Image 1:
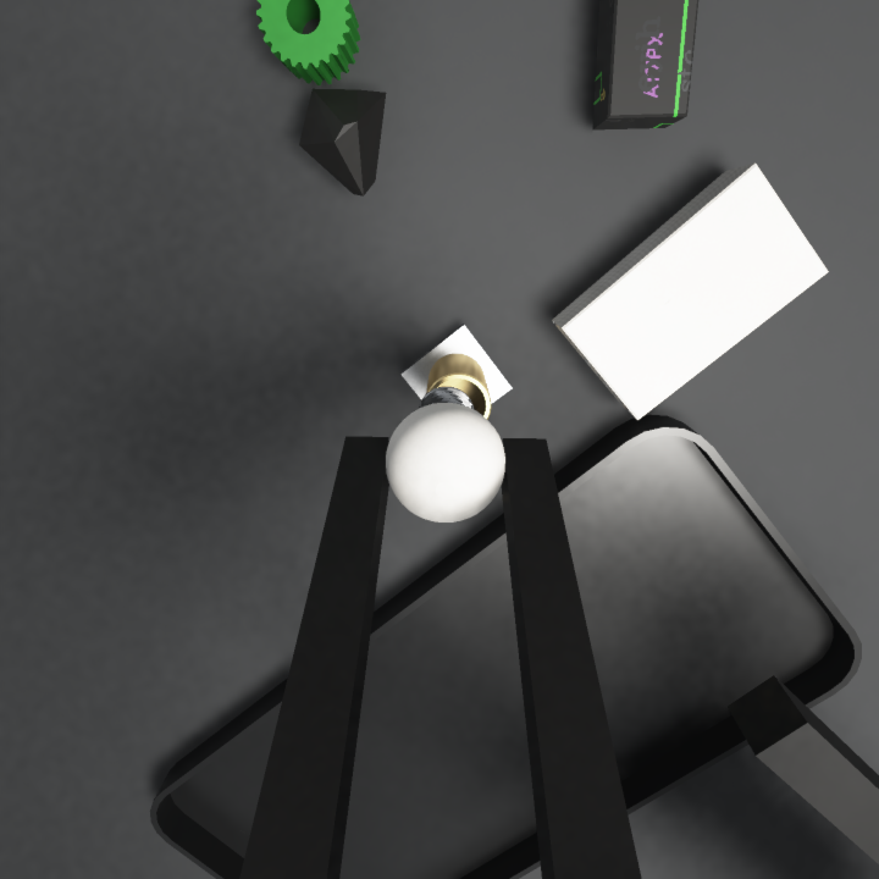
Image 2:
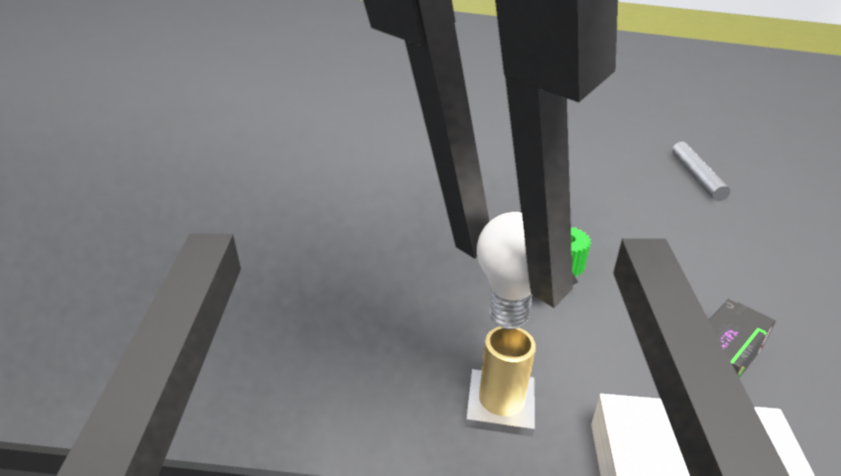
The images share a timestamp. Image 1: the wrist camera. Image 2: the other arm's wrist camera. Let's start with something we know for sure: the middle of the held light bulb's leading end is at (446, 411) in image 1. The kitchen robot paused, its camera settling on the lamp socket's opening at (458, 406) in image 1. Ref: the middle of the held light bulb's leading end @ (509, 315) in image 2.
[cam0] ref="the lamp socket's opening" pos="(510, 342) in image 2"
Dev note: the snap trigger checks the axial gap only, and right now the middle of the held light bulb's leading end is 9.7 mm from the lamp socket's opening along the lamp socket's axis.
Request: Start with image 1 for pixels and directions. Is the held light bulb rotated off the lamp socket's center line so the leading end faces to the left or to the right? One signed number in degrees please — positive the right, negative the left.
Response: +0.2
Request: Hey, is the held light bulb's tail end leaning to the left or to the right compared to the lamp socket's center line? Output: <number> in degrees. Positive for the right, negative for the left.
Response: -0.2
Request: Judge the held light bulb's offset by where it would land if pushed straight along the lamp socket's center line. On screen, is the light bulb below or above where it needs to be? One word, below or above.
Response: above
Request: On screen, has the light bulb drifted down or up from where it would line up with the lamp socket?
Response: Up
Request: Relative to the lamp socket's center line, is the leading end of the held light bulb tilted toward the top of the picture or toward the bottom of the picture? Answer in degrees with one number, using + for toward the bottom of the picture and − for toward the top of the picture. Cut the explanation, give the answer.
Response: -4.6
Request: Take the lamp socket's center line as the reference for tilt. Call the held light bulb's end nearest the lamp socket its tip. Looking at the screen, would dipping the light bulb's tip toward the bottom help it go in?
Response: Yes
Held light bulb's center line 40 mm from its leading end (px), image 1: (444, 487)
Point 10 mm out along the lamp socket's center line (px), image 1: (458, 416)
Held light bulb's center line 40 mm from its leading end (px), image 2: (517, 222)
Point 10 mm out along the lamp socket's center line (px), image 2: (513, 321)
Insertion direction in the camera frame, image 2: [-0.03, 0.82, 0.57]
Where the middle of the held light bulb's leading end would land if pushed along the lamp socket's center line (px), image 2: (506, 336)
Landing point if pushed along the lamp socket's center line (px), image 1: (446, 401)
